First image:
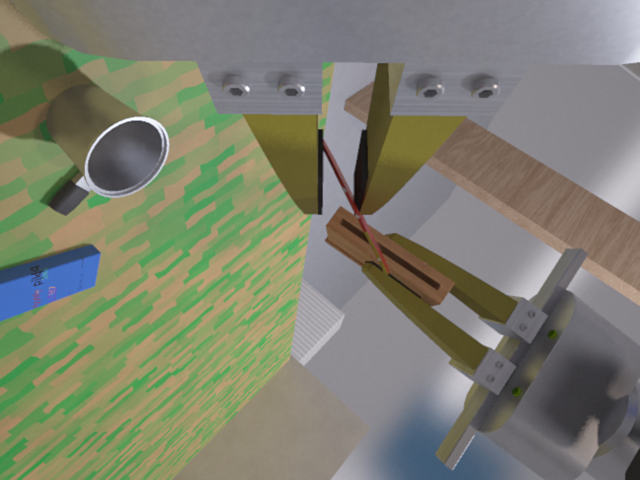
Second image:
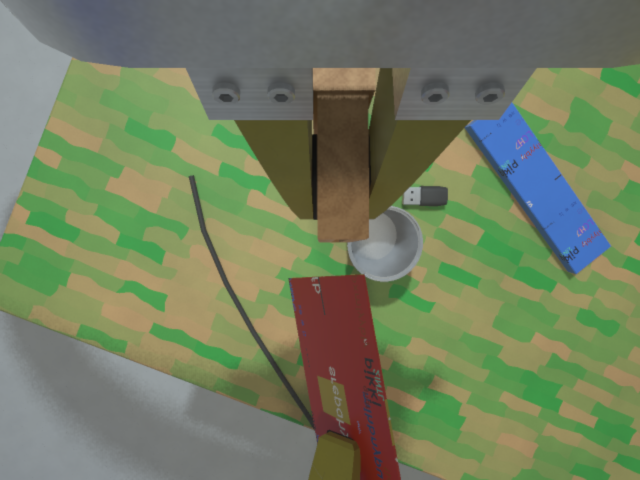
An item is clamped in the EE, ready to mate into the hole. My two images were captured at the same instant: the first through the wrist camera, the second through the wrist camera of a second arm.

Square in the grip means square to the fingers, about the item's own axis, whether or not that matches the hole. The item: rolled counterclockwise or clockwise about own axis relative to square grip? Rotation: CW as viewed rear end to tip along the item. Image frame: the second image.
counterclockwise
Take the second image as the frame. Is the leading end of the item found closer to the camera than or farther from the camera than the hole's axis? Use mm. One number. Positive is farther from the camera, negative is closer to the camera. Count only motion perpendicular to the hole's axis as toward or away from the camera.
19.5
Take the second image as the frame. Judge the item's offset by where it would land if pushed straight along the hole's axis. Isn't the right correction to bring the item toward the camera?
Yes
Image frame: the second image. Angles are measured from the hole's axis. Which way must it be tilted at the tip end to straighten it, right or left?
right
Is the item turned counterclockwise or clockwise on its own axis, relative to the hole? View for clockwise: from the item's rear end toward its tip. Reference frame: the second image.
clockwise
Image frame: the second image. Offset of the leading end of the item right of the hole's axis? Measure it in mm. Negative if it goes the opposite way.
-5.7
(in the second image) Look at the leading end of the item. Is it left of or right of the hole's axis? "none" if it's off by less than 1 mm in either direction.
left
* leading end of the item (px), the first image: (362, 215)
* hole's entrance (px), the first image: (389, 253)
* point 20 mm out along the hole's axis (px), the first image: (393, 246)
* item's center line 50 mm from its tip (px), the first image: (352, 200)
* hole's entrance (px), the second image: (337, 241)
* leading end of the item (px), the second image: (320, 276)
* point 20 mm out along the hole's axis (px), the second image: (337, 304)
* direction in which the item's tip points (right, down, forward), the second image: [-0.17, -0.98, 0.01]
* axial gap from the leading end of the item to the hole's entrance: 12.3 mm
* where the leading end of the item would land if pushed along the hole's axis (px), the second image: (320, 242)
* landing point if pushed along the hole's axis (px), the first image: (361, 221)
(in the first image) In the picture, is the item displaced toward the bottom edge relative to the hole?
No
